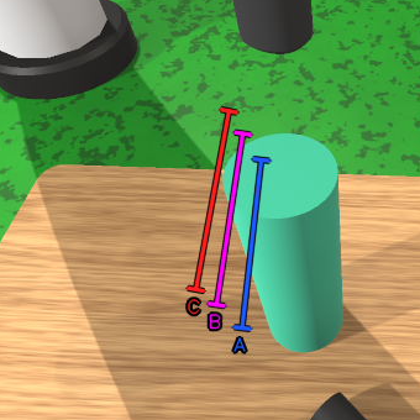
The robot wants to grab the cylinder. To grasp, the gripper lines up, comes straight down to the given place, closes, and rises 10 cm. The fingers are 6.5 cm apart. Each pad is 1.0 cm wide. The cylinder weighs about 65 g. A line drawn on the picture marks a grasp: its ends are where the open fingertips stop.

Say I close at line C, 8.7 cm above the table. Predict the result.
A finger catches its edge, and pushes it aside.
